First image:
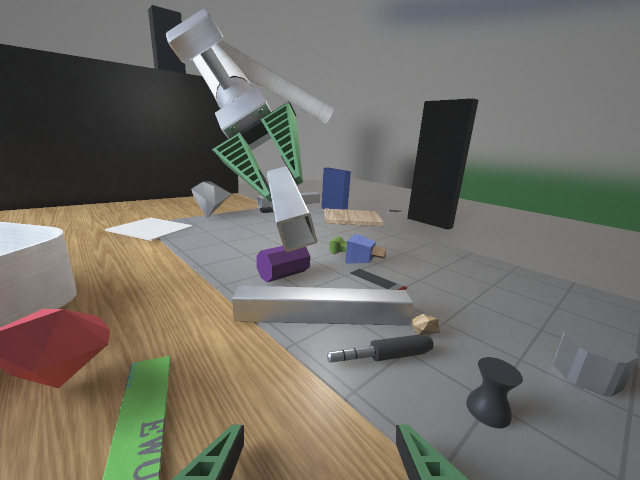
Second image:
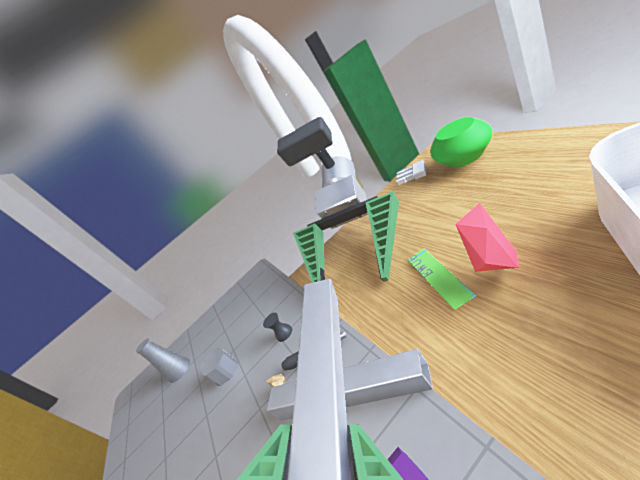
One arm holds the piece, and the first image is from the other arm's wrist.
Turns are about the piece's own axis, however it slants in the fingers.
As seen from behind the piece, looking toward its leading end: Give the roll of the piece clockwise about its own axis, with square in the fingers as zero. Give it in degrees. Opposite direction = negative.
-16
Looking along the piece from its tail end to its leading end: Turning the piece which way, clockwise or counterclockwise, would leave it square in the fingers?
Clockwise
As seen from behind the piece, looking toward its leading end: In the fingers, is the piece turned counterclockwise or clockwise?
Counterclockwise
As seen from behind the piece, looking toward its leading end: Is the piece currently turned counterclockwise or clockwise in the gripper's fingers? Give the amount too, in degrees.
Counterclockwise, 16°
